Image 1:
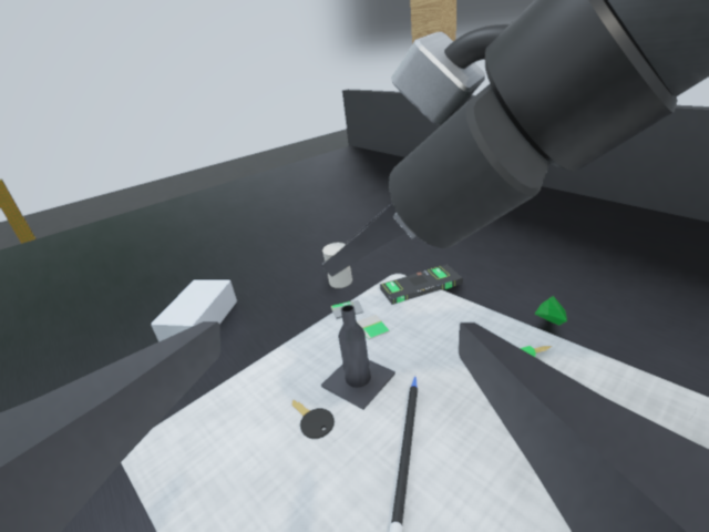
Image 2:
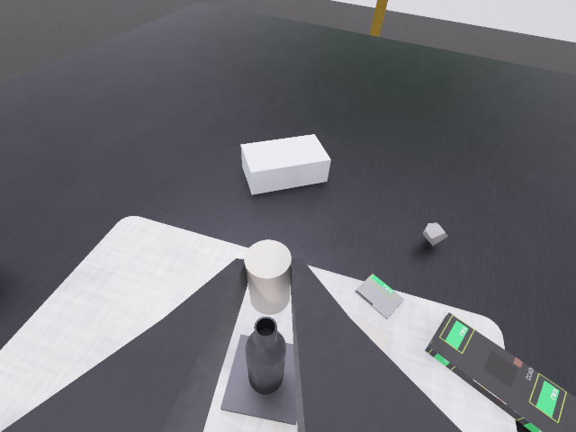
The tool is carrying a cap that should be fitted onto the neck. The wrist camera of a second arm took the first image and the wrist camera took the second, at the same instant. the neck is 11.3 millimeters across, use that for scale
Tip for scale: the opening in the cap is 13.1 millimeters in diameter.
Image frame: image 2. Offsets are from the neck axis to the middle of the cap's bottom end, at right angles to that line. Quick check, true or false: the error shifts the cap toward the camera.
False
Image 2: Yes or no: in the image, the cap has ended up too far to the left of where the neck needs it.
No
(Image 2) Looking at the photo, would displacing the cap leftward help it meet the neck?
Yes
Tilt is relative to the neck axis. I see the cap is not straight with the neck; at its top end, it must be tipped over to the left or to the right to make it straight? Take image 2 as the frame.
It must be tipped to the right.
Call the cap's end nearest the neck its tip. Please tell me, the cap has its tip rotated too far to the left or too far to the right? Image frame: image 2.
Too far to the right.
